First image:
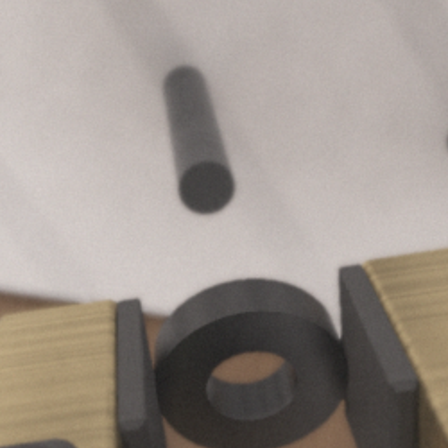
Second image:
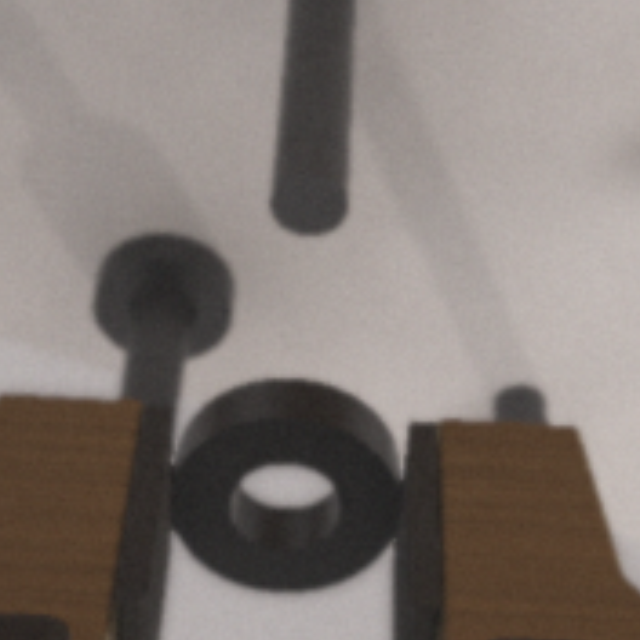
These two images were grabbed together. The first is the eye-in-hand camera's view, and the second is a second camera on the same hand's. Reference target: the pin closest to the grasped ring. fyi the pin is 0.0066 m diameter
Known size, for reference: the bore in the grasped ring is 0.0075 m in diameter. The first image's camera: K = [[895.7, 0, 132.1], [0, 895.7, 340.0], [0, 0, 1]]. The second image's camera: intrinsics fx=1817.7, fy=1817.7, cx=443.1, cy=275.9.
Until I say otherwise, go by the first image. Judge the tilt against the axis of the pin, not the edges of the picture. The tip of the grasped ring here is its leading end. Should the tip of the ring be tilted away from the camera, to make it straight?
Yes
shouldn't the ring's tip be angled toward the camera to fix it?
no
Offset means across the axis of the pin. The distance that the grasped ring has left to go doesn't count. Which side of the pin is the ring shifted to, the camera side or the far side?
The far side, 1.5 mm.
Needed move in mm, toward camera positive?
1.5 mm
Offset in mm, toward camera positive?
-1.5 mm
